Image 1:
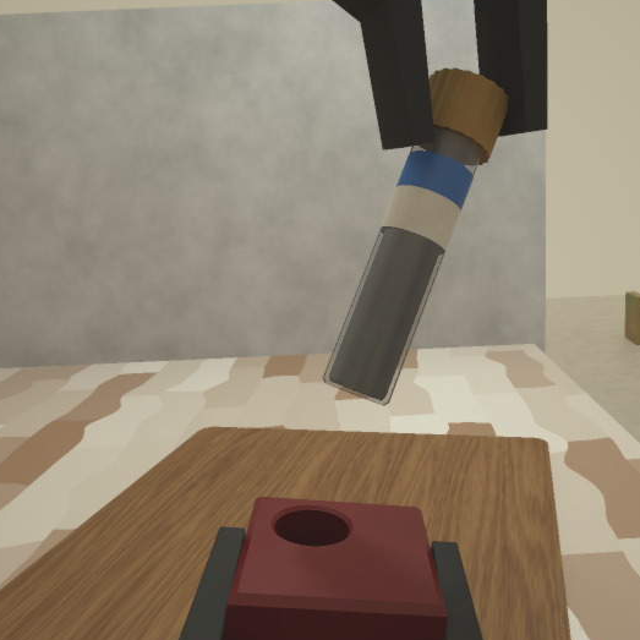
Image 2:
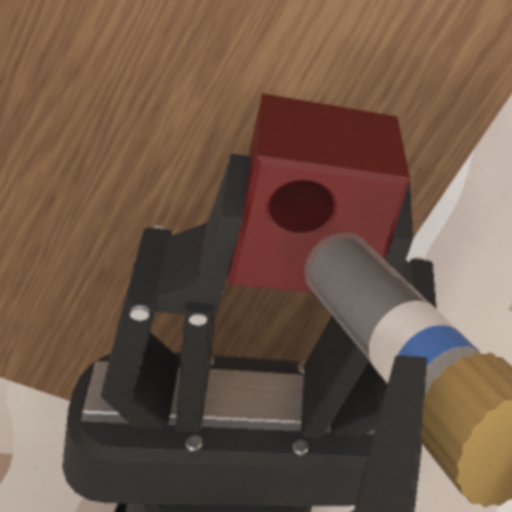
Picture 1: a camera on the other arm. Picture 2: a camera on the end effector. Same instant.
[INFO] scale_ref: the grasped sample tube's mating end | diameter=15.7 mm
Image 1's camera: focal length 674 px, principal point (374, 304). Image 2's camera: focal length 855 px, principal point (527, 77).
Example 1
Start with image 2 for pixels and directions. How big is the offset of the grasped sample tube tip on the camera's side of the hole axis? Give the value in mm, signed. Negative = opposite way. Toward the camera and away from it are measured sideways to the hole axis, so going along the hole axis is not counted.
4
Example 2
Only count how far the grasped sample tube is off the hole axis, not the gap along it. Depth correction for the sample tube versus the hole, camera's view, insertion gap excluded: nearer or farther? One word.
farther
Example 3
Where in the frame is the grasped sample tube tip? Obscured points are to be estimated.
(336, 262)
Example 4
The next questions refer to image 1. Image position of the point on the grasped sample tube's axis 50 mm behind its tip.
(432, 187)
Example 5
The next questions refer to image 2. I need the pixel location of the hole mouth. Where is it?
(301, 208)
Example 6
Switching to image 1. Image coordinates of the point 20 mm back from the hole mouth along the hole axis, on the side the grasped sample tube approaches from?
(320, 437)
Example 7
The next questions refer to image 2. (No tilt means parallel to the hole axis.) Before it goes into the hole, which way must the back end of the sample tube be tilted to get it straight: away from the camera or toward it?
The back end must be tilted 11.5° away from the camera.
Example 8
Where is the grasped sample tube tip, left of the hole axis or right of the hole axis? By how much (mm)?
right, 8 mm
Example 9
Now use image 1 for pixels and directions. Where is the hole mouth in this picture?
(312, 524)
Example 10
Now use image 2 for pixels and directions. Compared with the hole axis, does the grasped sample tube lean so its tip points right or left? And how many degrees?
left, 19.6°
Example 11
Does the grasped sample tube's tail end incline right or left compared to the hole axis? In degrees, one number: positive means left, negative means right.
-19.6
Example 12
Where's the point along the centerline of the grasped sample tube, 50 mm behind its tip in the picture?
(438, 373)
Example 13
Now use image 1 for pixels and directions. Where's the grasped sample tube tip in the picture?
(354, 394)
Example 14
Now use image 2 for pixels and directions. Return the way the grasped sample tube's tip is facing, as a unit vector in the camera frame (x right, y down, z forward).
[-0.55, -0.23, 0.80]
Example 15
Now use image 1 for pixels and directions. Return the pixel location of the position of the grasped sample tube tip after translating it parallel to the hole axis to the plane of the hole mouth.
(342, 513)
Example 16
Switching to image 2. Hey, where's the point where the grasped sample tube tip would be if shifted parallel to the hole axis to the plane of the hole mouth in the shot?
(332, 194)
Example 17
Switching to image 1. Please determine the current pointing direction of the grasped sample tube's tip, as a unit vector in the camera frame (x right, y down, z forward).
[-0.36, 0.93, -0.12]
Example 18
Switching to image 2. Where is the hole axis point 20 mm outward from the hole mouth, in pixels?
(301, 257)
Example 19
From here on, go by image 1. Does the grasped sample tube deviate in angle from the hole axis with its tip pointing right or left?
left
